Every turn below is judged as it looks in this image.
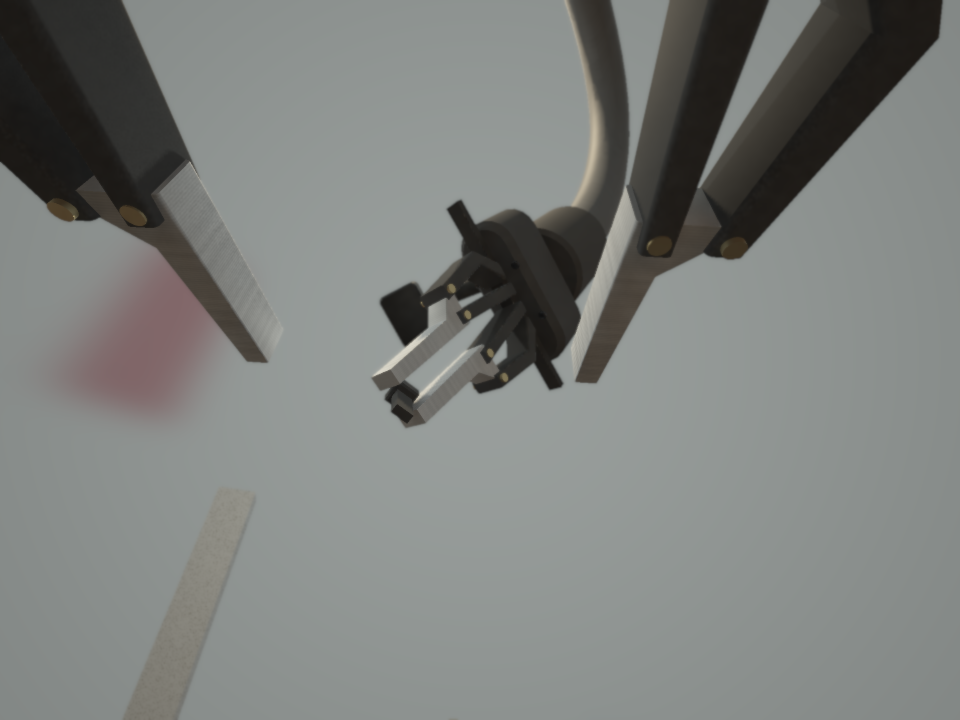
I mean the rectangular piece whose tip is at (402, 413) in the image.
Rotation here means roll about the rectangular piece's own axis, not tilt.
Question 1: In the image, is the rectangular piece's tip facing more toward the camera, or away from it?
toward

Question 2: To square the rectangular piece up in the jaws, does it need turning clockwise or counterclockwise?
clockwise

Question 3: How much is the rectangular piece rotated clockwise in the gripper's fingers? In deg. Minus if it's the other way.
-20
